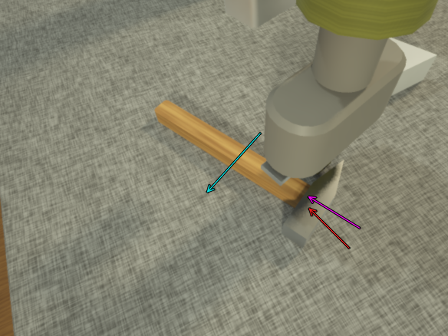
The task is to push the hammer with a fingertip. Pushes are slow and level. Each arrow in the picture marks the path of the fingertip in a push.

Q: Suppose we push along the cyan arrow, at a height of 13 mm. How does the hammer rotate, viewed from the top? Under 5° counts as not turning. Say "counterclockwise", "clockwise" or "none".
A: counterclockwise
